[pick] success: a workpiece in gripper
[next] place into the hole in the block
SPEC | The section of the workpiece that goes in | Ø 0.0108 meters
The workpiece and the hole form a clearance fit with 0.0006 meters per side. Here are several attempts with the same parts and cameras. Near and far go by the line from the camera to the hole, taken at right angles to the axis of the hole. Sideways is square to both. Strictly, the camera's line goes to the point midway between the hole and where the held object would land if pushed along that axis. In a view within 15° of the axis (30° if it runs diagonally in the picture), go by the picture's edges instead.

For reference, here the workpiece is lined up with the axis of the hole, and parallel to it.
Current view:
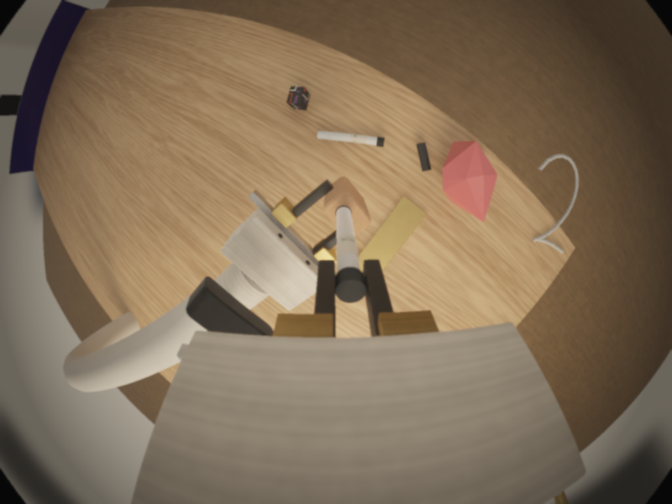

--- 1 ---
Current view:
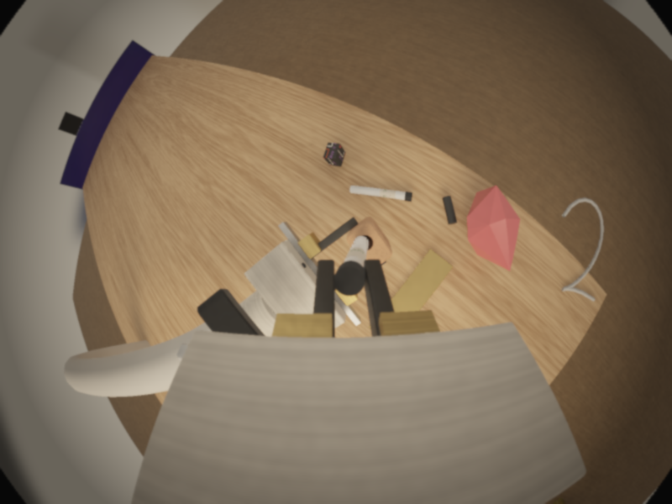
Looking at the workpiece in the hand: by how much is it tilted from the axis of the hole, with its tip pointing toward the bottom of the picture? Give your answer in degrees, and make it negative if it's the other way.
0
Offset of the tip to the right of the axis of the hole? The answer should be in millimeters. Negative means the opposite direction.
-3
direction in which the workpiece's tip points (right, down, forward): [0.16, -0.22, 0.96]

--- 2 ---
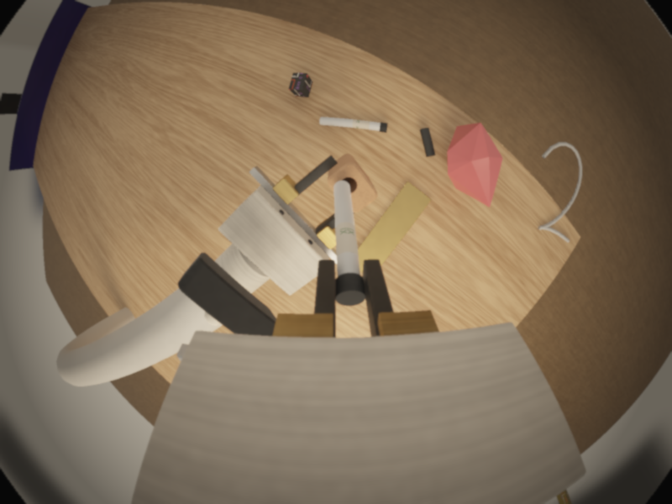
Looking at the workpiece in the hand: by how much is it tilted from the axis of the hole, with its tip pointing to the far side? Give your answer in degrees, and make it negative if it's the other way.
-18
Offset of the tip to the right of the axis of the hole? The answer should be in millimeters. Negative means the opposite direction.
-5
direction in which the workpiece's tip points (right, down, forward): [-0.03, -0.74, 0.67]

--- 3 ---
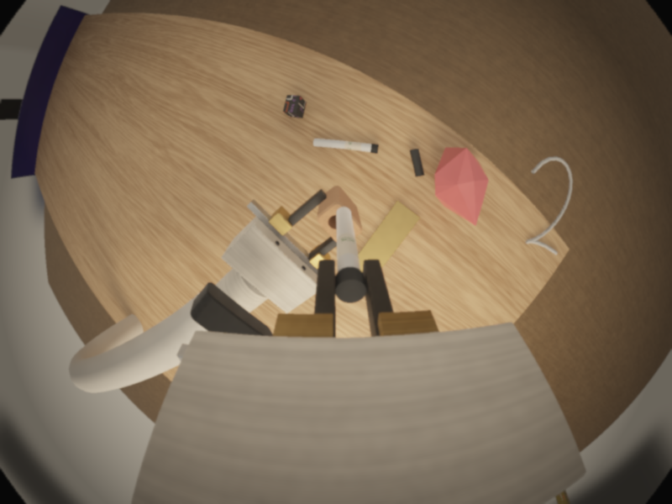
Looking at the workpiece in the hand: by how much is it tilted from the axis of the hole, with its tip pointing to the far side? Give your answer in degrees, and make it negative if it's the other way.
0
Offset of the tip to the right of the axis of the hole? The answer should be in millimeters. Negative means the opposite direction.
6
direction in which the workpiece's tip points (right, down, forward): [-0.01, -0.51, 0.86]

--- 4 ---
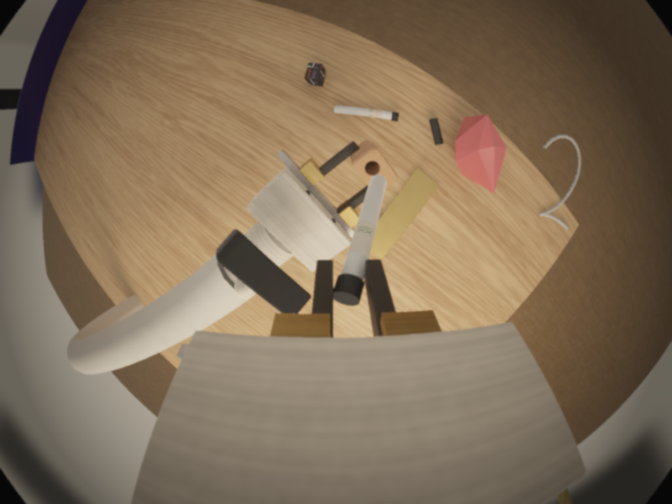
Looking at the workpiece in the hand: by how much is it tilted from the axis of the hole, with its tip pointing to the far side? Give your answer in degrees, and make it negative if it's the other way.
-8
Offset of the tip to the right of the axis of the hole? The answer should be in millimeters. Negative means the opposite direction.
-1
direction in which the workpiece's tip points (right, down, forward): [0.27, -0.78, 0.56]

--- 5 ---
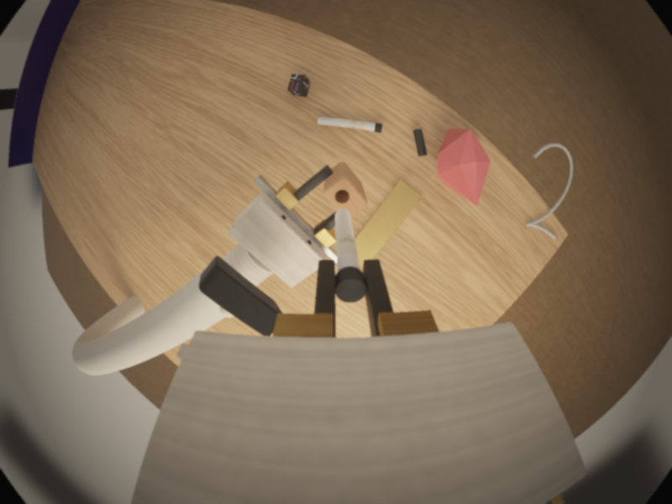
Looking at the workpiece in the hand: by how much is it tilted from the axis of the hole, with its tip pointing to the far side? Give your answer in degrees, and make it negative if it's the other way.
5
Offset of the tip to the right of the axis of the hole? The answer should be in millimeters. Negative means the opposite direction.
-1
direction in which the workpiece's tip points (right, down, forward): [-0.02, -0.50, 0.87]

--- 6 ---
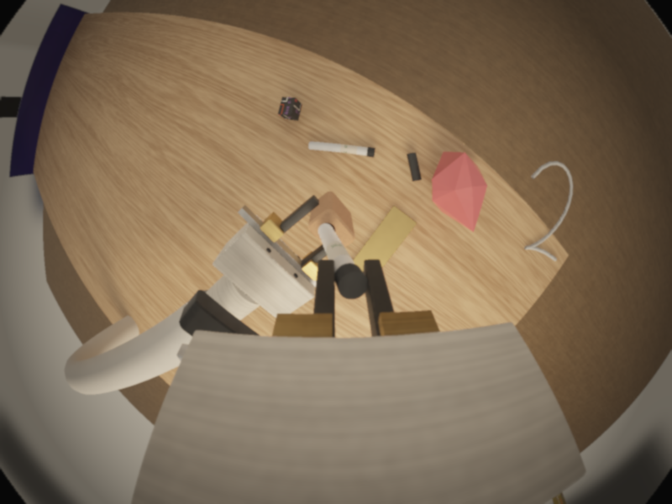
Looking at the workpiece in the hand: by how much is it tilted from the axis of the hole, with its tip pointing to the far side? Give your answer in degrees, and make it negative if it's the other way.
11
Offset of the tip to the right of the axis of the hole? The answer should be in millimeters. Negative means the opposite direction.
-2
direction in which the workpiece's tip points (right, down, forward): [-0.17, -0.35, 0.92]

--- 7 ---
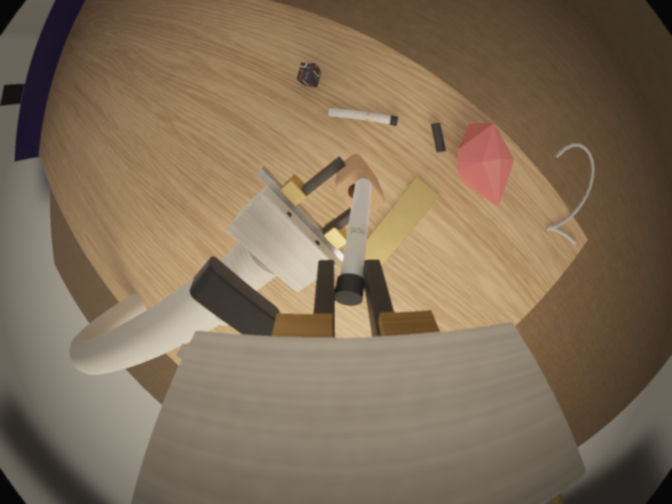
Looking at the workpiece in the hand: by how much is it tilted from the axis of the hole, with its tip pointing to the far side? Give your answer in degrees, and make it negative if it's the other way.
-13
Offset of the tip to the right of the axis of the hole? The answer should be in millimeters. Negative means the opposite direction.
6
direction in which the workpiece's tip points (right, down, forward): [0.15, -0.76, 0.63]
